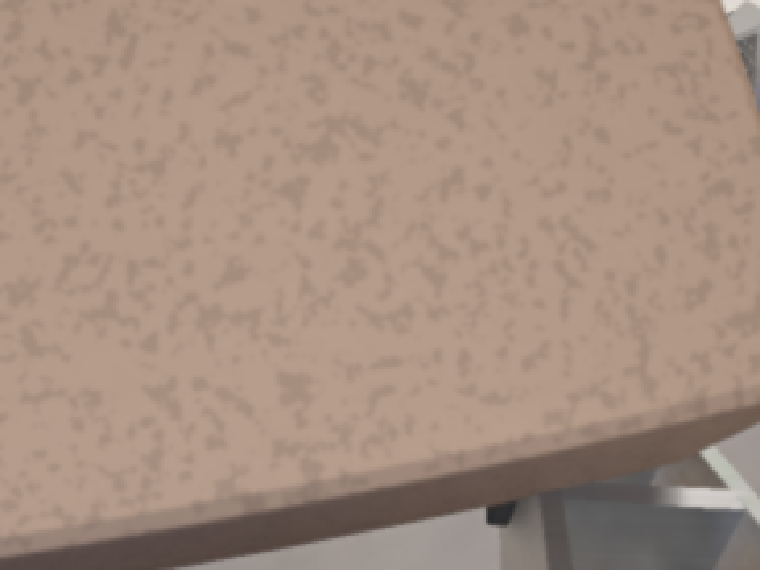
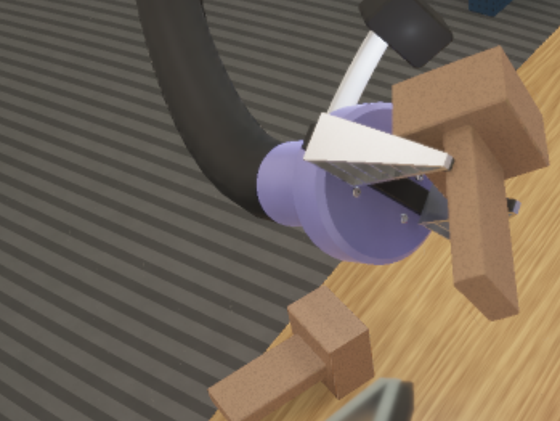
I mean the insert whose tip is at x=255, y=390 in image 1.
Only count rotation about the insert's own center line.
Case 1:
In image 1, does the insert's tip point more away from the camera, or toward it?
Away
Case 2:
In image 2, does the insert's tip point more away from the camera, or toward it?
Toward
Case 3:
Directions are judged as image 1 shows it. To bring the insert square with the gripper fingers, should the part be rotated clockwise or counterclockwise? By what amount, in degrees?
Clockwise, 16°
